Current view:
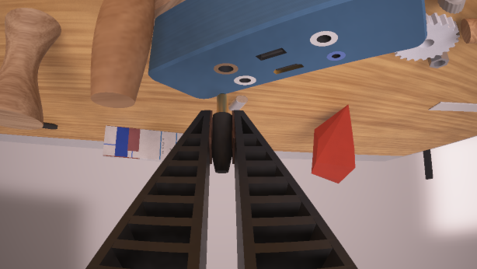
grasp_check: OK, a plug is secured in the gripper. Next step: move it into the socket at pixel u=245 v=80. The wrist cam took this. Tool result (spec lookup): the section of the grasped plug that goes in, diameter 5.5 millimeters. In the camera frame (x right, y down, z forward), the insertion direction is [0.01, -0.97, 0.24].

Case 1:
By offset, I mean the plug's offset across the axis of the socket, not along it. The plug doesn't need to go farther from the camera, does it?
No, it doesn't.

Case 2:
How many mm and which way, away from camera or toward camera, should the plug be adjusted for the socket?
2.3 mm toward the camera.

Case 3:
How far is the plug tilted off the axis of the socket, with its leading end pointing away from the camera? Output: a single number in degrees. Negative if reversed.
6
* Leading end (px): (222, 95)
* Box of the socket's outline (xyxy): [239, 78, 250, 82]
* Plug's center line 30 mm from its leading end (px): (222, 154)
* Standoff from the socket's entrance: 6.8 mm
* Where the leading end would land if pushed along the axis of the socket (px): (222, 82)
